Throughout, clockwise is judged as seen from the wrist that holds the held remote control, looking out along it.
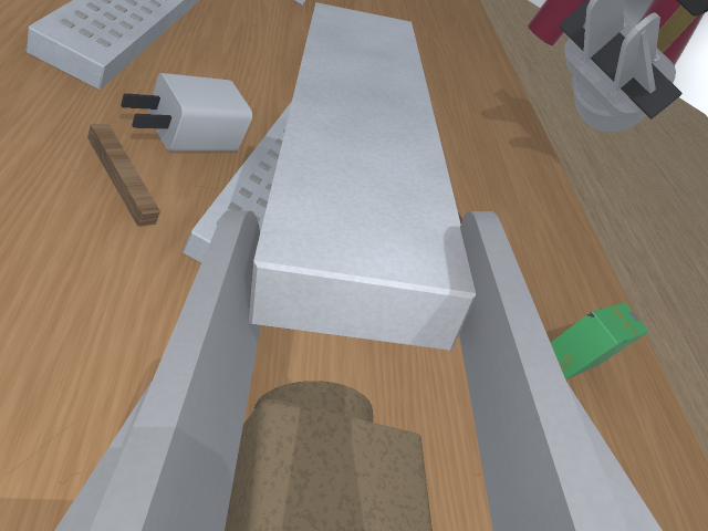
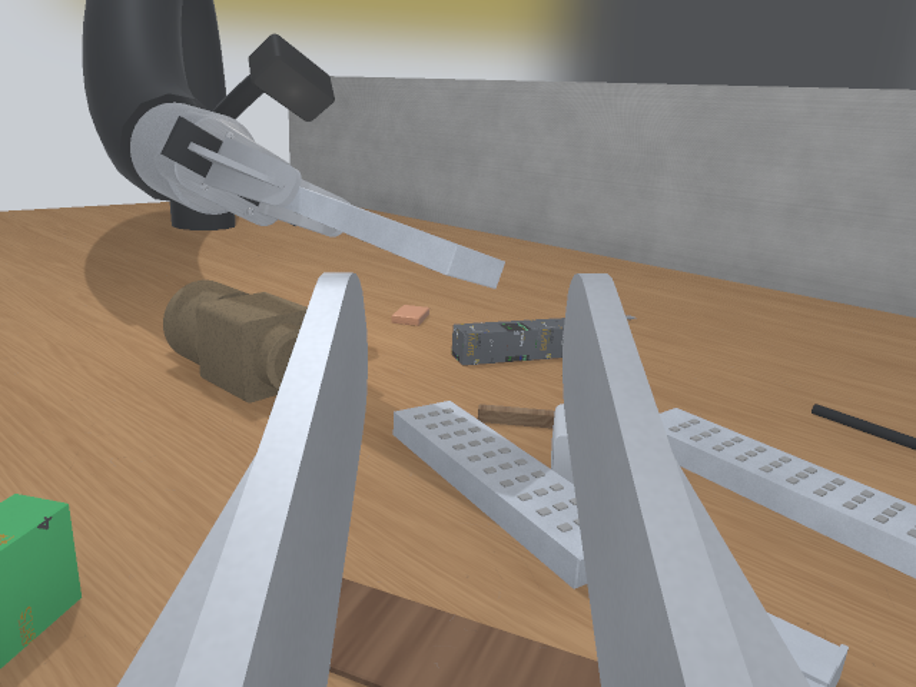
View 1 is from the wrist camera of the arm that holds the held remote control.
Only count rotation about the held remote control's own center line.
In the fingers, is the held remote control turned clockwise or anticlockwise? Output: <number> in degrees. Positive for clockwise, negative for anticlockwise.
11
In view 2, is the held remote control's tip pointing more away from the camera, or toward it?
Toward
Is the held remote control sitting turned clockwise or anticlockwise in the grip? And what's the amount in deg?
11° clockwise
